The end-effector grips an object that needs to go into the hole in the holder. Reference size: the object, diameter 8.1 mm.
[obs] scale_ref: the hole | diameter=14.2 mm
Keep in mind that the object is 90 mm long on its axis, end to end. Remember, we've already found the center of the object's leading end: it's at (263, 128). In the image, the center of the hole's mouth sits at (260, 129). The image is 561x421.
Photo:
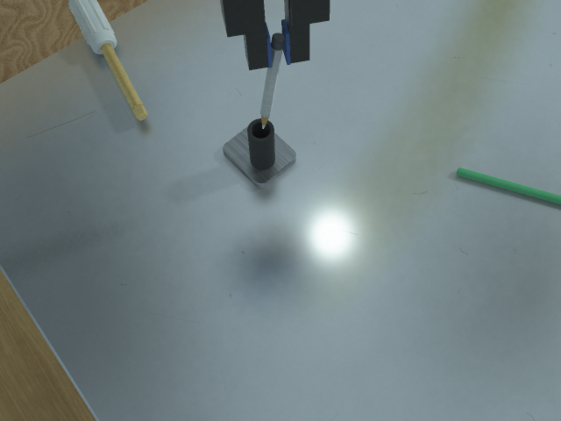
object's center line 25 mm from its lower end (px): (267, 105)
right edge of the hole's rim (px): (270, 129)
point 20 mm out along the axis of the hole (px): (259, 115)
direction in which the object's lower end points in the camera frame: [-0.13, 0.53, 0.84]
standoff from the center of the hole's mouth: 23.1 mm
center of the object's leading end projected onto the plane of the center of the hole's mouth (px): (264, 145)
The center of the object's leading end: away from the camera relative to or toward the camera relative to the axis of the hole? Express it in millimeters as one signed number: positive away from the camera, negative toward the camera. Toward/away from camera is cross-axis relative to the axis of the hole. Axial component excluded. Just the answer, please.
-13.5
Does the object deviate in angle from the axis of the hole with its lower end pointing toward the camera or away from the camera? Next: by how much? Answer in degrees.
6° toward
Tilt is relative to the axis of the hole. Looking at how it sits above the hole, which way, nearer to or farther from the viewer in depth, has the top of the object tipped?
Away from the viewer
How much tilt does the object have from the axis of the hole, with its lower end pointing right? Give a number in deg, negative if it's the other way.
-8
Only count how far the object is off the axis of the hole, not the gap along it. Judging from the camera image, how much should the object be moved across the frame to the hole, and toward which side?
1.8 mm toward the left
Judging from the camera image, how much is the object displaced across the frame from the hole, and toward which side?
1.8 mm toward the right
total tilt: 10°
